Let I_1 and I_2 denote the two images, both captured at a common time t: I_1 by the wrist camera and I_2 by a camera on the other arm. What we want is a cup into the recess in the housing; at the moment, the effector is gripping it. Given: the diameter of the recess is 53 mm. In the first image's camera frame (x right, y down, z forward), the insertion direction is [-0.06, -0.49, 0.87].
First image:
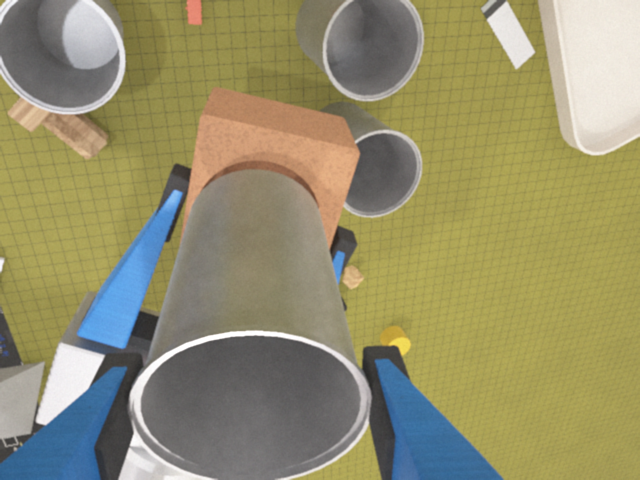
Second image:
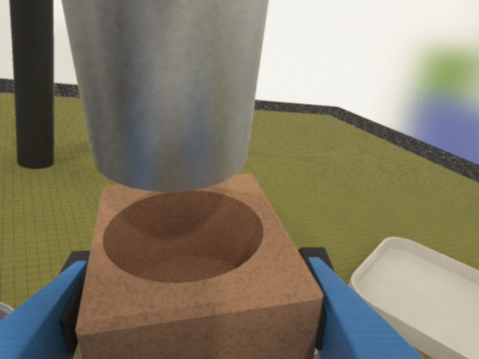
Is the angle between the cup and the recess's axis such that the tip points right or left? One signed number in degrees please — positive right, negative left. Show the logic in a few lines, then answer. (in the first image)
Tip at (255, 228)
50 mm back along its center line: (254, 324)
If it were straight, that would be at (251, 310)
The difference has a component of 3.6 px right
At about 3.47 px/mm, that's 3.6 / 3.47 = 1.0 mm
Its back end leans asin(1.0 / 50) = 1° that way, so its tip points left
Answer: -1

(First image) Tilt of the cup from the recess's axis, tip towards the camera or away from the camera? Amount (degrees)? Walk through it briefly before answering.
Tip at (255, 228)
50 mm back along its center line: (254, 324)
If it were straight, that would be at (251, 310)
The difference has a component of 14.4 px away from the camera
At about 2.77 px/mm, that's 14.4 / 2.77 = 5.2 mm
Its back end leans asin(5.2 / 50) = 6° that way, so its tip points towards the camera
Answer: Towards, 6°

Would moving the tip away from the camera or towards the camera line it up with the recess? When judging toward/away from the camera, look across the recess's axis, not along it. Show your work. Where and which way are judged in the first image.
The first image: tip at (255, 228), recess at (257, 219)
The second image: tip at (171, 149), recess at (184, 228)
Let g be the gap along the axis, d the offset away from the first image's camera, and s the offset to the right in the first image
s ≈ -0.7 mm
In the first image it looks 3.3 mm out along the axis: 0.45 g + 0.89 d = 3.3
In the second image it looks 25.7 mm out along the axis: 0.83 g - 0.55 d + 0.13 s = 25.7
Solving: g = 25.1 mm, d = -9.0 mm
Answer: Away

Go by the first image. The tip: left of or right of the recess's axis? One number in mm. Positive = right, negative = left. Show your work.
Tip at (255, 228), recess at (257, 219)
Gap along the axis ≈ 25.1 mm
Pushed straight in, it lands at (257, 200)
Its miss has a component of 1.6 px left
Scale that way ≈ 2.4 px/mm
Offset = 1.6 / 2.4 = 0.7 mm
Answer: -0.7
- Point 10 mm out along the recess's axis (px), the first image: (257, 231)
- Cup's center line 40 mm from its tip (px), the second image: (168, 18)
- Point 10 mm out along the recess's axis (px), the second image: (183, 202)
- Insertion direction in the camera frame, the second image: [0.00, 0.89, 0.46]
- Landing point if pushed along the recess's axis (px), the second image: (176, 215)
